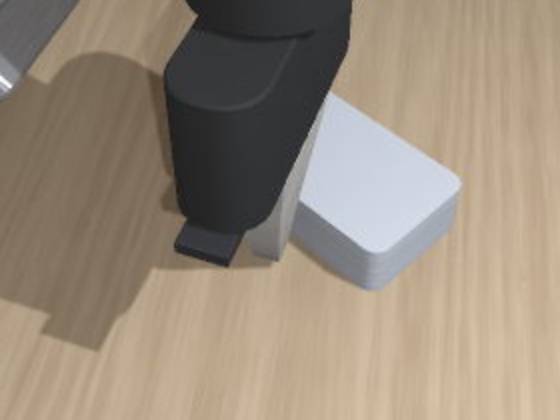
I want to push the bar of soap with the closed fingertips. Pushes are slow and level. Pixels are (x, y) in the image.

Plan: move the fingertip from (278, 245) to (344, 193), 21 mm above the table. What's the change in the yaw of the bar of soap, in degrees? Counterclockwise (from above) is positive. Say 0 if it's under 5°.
19
